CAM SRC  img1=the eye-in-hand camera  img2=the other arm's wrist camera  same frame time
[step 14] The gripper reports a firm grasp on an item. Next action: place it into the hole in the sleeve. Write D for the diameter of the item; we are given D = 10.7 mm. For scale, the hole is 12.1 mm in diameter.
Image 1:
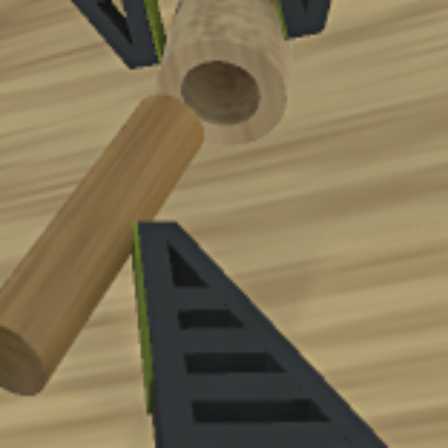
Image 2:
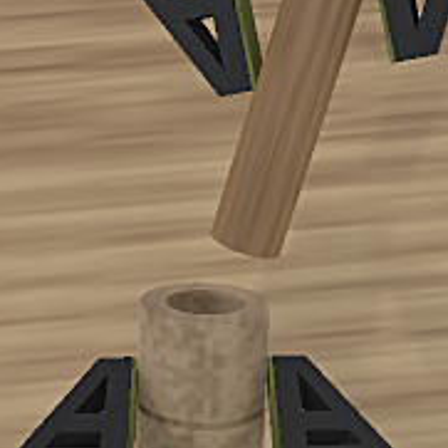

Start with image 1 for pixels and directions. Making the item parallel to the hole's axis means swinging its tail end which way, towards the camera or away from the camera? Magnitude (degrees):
towards, 2°
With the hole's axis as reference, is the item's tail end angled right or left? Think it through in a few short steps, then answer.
Tip at (169, 125)
30 mm back along its center line: (74, 261)
If it were straight, that would be at (133, 278)
The difference has a component of 62.0 px left
At about 8.05 px/mm, that's 62.0 / 8.05 = 7.7 mm
Its tail end leans asin(7.7 / 30) = 15° that way, so its tip points right
Final answer: left
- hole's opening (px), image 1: (220, 93)
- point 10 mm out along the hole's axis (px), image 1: (212, 135)
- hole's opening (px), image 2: (205, 301)
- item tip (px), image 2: (245, 242)
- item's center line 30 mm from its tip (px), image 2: (306, 49)
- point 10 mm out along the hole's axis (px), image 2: (207, 237)
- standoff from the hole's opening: 10.2 mm
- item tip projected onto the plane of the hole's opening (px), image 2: (242, 309)
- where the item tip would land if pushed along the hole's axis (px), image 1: (179, 83)
